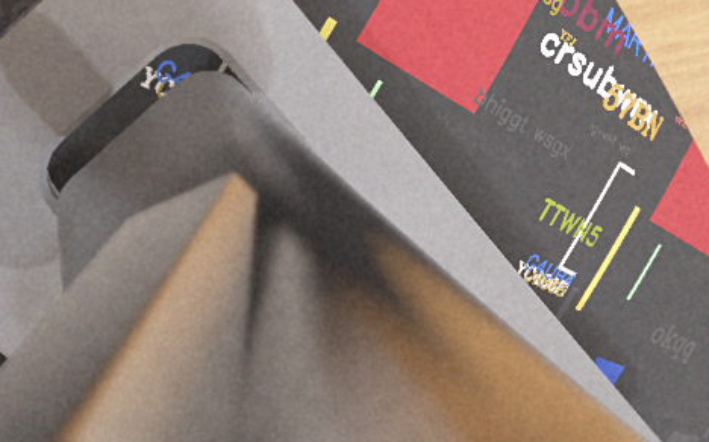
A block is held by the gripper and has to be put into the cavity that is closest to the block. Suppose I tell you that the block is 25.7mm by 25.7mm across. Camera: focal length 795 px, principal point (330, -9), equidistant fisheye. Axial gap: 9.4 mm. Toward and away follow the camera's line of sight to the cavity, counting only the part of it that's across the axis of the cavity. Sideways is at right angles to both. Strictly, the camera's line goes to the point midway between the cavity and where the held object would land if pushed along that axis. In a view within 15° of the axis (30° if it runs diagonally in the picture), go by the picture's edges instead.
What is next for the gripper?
It's lined up and straight, so slide it straight in.
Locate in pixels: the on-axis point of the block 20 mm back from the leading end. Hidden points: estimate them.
(244, 291)
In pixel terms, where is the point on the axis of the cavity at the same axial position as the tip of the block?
(198, 207)
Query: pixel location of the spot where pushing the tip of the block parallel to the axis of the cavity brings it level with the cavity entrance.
(185, 181)
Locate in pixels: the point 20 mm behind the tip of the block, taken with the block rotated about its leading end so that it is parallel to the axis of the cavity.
(244, 291)
